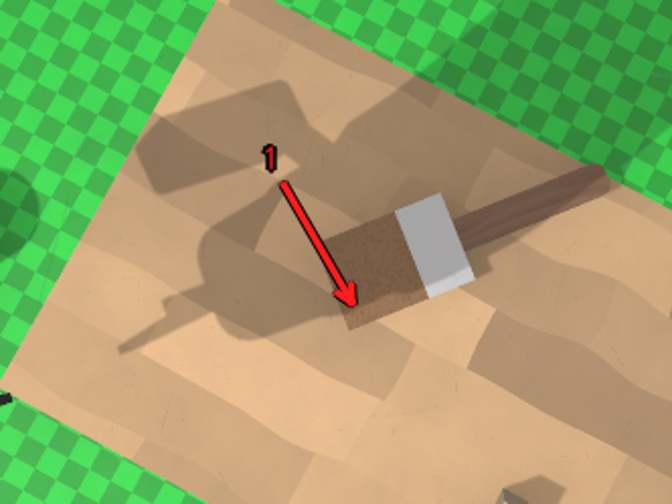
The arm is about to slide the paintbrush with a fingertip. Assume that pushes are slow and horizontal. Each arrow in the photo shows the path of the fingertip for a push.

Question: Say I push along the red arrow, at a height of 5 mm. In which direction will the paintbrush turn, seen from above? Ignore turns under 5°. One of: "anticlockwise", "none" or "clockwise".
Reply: anticlockwise
